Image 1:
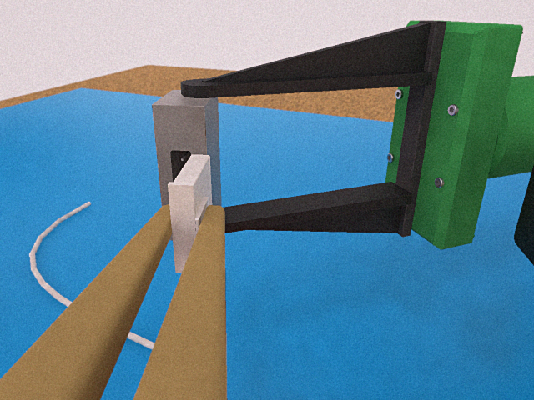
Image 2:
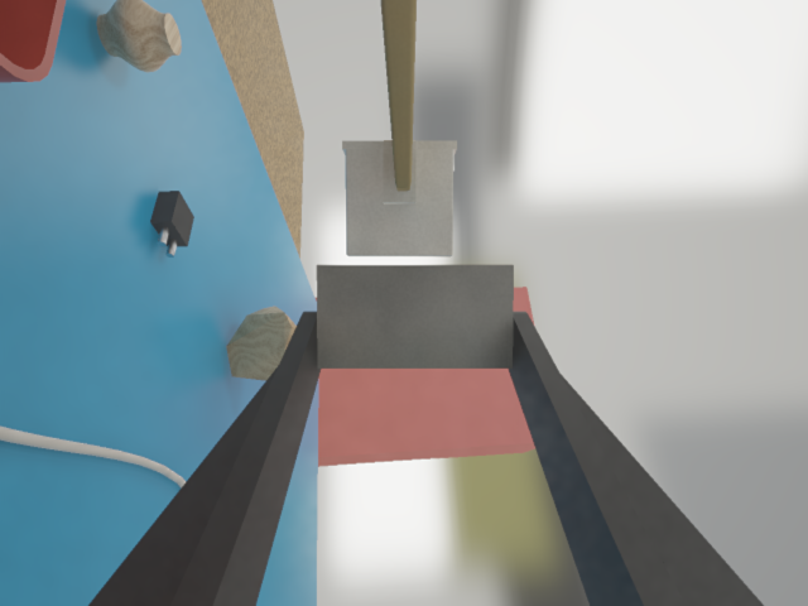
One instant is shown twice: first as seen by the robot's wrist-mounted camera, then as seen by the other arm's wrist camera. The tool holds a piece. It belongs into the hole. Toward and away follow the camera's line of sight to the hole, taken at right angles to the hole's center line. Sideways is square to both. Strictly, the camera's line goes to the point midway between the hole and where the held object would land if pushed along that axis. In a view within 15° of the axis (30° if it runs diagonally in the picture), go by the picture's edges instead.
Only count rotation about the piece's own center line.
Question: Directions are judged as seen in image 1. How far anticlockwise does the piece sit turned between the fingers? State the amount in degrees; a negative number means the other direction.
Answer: 0.0
